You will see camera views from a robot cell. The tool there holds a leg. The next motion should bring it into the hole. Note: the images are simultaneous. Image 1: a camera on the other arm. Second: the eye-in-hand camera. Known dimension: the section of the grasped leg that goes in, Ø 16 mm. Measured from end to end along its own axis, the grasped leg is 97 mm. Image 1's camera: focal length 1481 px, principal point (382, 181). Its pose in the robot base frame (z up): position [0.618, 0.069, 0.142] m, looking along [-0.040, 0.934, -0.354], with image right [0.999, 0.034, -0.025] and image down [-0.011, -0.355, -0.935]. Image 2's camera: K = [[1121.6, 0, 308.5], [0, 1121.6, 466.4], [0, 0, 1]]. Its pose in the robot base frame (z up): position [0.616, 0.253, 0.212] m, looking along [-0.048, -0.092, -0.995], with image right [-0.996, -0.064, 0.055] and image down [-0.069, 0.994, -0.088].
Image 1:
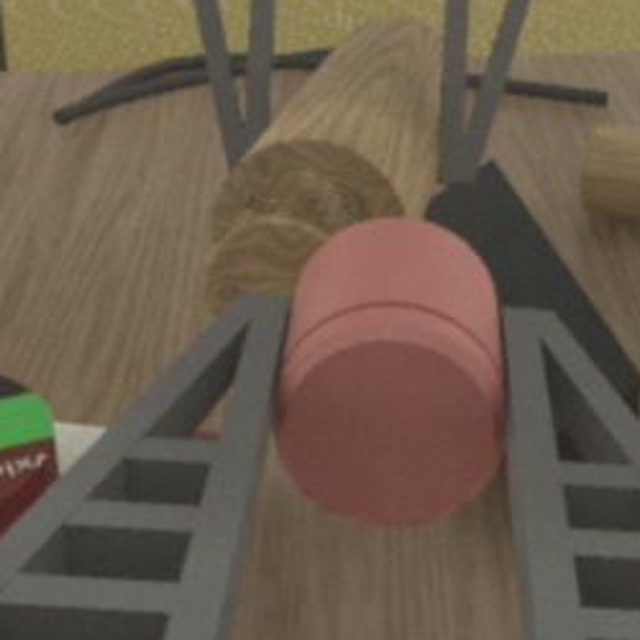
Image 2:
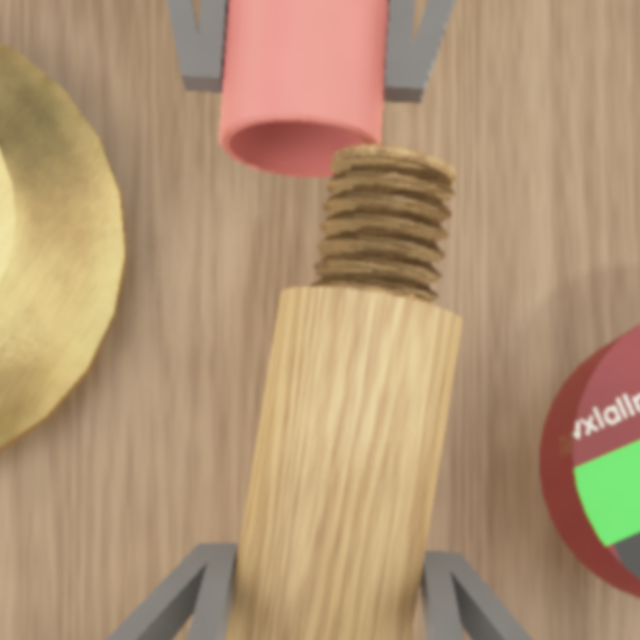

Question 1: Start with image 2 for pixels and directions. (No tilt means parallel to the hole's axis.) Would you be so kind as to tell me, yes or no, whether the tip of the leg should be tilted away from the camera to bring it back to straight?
Yes
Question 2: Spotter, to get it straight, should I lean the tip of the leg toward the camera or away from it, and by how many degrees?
Away from the camera, 5°
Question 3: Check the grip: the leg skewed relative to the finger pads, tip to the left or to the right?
right
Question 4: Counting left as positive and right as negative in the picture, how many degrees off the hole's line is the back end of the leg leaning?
6°
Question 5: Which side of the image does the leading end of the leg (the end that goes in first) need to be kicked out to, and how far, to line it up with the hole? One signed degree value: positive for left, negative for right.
6°
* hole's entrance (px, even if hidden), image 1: (395, 308)
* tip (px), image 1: (277, 292)
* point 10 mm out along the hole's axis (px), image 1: (398, 266)
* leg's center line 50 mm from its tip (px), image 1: (352, 161)
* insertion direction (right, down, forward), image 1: [-0.03, 0.36, -0.93]
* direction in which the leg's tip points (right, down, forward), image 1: [-0.13, 0.28, -0.95]
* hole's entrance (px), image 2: (299, 149)
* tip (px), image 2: (394, 164)
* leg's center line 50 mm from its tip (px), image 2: (329, 567)
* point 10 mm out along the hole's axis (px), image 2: (294, 228)
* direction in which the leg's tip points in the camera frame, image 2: [0.16, -0.99, 0.01]
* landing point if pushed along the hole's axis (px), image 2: (395, 154)
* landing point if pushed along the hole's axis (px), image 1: (276, 298)
